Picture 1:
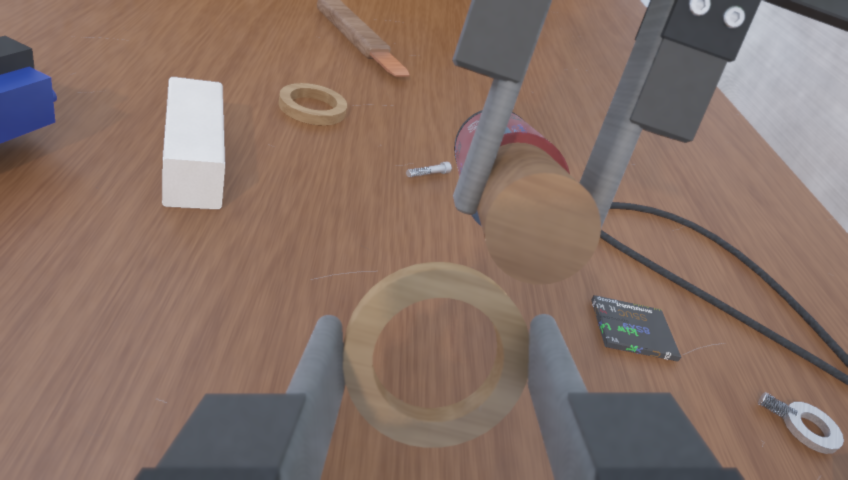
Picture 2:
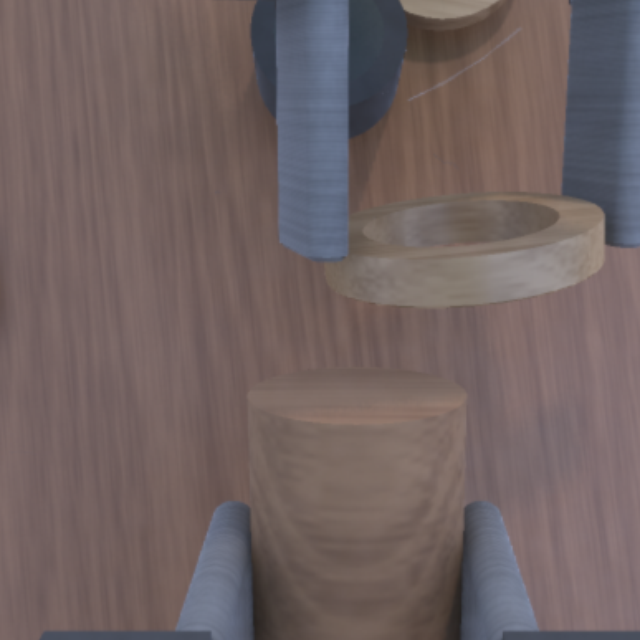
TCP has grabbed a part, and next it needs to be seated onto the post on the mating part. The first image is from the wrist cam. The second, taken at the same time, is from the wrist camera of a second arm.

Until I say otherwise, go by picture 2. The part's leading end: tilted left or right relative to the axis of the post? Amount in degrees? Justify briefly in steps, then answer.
Leading end at (463, 266)
10 mm back along its center line: (458, 194)
If it were straight, that would be at (464, 192)
The difference has a component of 6.8 px left
At about 7.47 px/mm, that's 6.8 / 7.47 = 0.9 mm
Its rear end leans asin(0.9 / 10) = 5° that way, so its leading end points right
=> Right, 5 deg

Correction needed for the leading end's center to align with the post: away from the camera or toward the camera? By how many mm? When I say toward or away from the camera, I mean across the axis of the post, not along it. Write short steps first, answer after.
Picture 2: leading end at (463, 266), post at (357, 392)
Picture 1: leading end at (434, 349), post at (542, 230)
Let g be the gap along the axis, d the offset away from picture 2's camera, and s the offset to the right in picture 2
s ≈ 12.9 mm
In picture 2 it looks 17.4 mm out along the axis: 0.97 g + 0.26 d - 0.01 s = 17.4
In picture 1 it looks -31.6 mm across the axis (right is positive): -0.8 d - 0.6 s = -31.6
Solving: g = 10.1 mm, d = 29.8 mm
=> Toward, 29.8 mm

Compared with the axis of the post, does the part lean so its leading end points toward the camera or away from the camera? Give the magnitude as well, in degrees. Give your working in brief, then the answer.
If it were straight, the part would be seen about 82° from end-on
It's seen about 75° from end-on
Its rear end leans 82 - 75 = 7° toward the camera, so its leading end points away from the camera
=> Away, 7 deg
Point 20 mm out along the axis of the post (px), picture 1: (560, 260)
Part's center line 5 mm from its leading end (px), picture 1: (437, 358)
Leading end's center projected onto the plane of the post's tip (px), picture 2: (461, 338)
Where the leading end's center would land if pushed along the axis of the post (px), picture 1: (434, 328)

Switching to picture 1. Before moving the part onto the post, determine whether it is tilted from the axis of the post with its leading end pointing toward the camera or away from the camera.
Away
